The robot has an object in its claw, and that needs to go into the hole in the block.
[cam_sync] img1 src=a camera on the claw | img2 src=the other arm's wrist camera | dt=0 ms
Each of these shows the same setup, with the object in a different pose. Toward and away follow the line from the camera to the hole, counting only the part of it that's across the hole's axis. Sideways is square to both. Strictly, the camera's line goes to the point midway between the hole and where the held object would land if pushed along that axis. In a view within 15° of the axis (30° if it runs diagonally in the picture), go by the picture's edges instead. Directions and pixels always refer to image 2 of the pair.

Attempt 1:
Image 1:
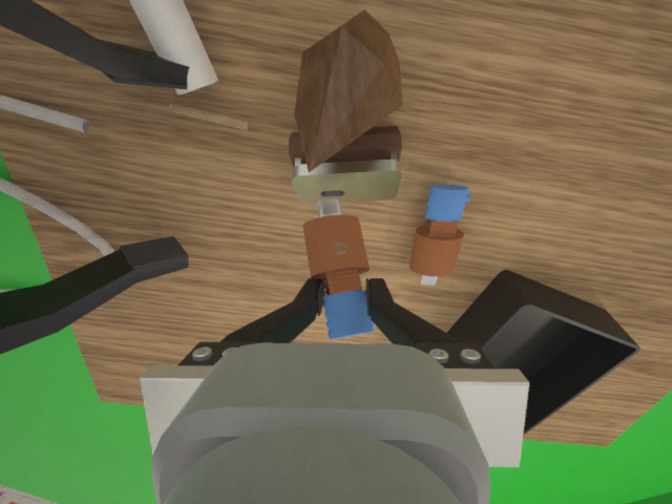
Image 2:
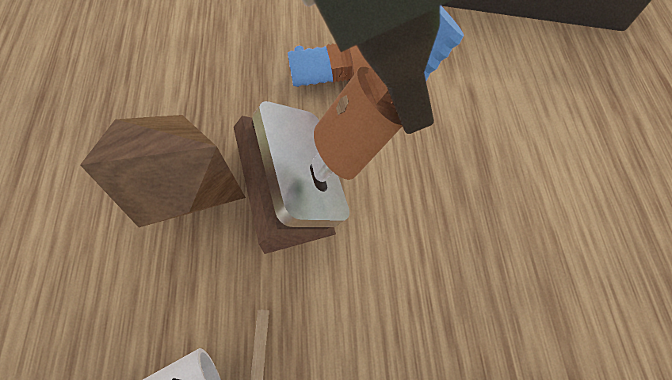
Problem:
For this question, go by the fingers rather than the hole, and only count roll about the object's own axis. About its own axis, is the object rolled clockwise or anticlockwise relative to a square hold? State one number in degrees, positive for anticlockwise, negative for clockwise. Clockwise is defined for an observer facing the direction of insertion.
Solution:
-14
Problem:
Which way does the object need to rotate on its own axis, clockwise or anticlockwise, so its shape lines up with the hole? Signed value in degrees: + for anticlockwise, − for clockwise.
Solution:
14
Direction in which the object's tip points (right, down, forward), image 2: [-0.55, 0.61, 0.57]

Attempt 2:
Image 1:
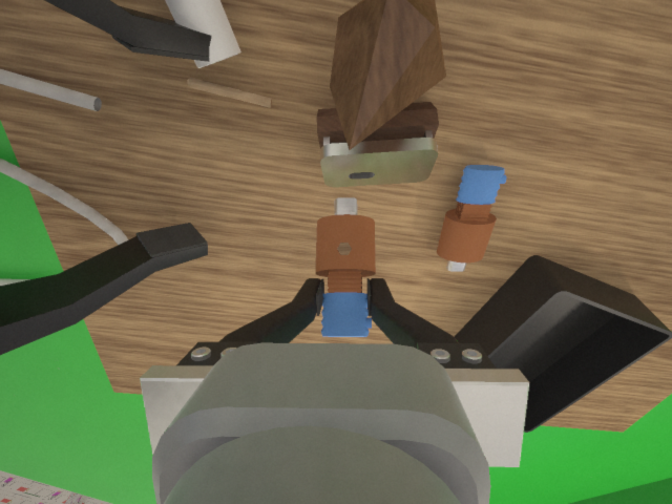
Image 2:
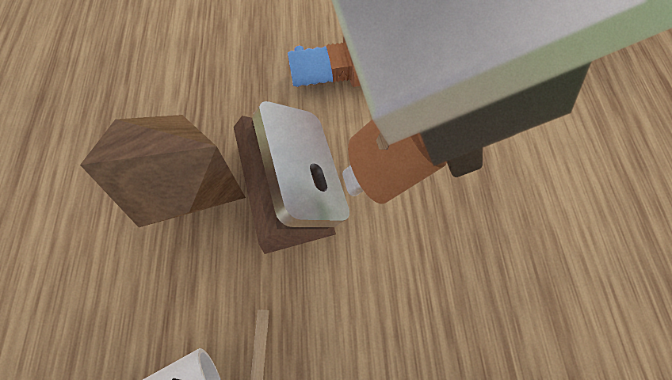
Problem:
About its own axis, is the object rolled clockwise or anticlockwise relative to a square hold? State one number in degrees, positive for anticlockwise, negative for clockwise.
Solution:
1
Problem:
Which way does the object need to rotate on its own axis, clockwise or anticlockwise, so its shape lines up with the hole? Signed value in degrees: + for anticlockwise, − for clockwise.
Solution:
-1
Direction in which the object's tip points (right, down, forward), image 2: [-0.59, 0.44, 0.68]

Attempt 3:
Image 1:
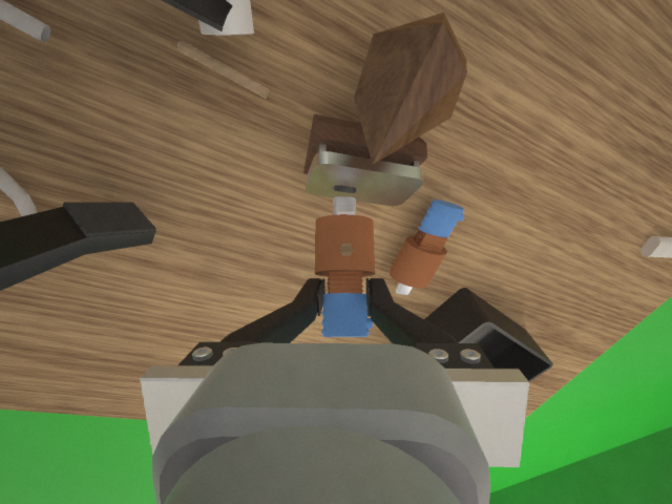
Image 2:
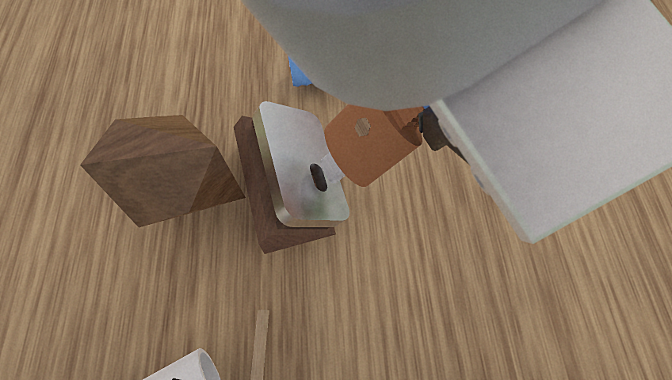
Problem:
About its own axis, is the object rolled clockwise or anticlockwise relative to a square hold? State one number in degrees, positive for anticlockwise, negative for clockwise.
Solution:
-7
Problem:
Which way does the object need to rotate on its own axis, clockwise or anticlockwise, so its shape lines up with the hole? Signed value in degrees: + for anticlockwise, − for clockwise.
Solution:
-12
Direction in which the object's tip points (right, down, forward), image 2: [-0.62, 0.51, 0.60]

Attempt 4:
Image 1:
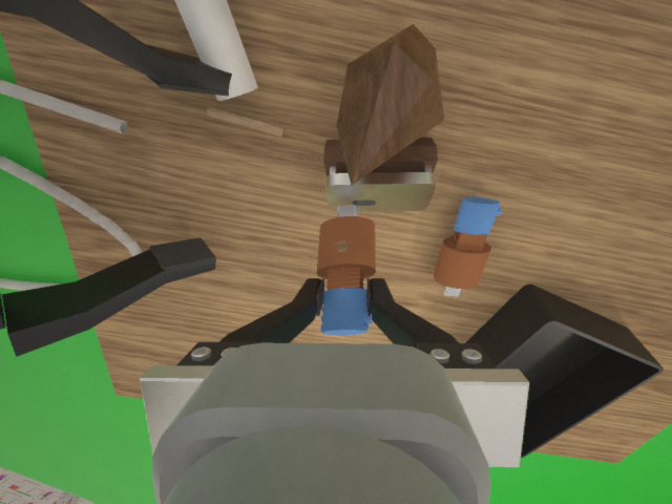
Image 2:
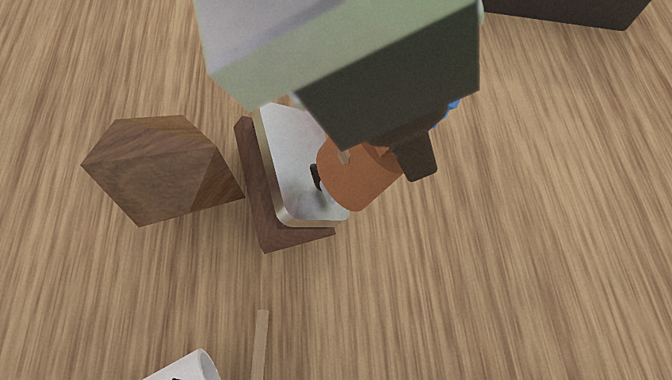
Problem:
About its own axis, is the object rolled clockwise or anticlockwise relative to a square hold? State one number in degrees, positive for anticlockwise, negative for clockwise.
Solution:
10
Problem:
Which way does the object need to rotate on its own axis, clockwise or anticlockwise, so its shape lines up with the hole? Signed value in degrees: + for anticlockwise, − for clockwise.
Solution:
-10
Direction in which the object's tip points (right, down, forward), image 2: [-0.44, 0.48, 0.76]
